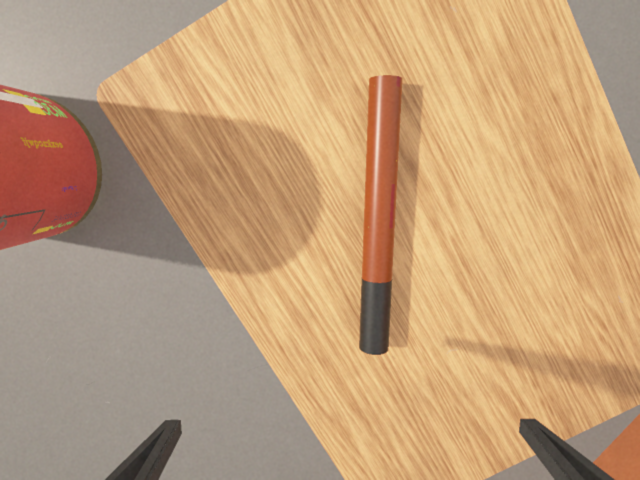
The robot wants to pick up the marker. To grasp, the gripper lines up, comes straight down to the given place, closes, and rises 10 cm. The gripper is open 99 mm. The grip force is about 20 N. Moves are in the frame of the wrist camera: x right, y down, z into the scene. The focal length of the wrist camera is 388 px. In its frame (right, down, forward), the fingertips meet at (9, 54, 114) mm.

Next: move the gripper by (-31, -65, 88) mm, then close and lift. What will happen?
A finger hits the marker on the way in.

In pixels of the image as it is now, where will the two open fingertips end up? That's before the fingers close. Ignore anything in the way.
(182, 220) and (372, 220)

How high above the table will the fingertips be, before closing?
6 mm

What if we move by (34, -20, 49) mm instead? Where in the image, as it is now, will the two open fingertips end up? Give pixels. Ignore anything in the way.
(303, 321) and (538, 321)

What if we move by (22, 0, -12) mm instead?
(250, 448) and (627, 447)

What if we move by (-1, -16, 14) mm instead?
(193, 357) and (494, 356)

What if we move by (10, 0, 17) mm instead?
(227, 402) and (522, 401)
